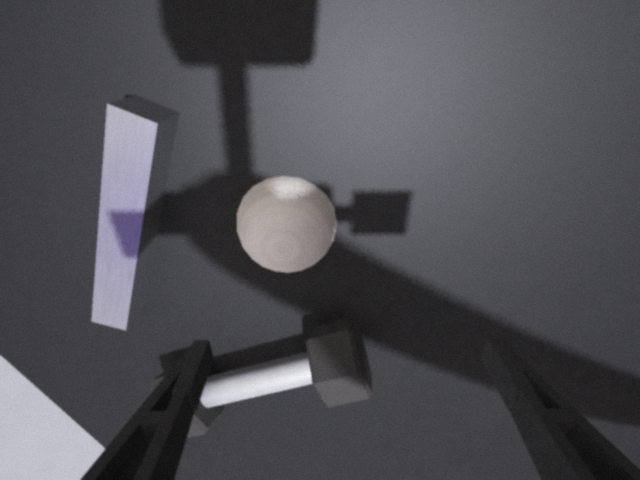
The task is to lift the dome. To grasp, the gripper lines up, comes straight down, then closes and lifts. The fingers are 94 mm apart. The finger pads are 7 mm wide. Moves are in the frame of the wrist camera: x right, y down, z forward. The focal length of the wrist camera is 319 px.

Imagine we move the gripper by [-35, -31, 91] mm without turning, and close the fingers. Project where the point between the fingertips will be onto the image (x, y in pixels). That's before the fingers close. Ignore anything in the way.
[280, 250]

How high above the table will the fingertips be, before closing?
22 mm

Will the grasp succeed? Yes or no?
No

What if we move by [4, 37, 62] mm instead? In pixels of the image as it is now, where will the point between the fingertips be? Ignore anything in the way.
[345, 378]

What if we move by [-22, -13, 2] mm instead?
[284, 310]

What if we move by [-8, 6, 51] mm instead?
[322, 324]

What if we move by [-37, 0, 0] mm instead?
[239, 348]

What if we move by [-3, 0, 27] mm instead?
[336, 327]

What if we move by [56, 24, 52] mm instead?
[449, 361]

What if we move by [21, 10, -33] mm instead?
[444, 437]

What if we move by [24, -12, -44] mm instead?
[481, 360]
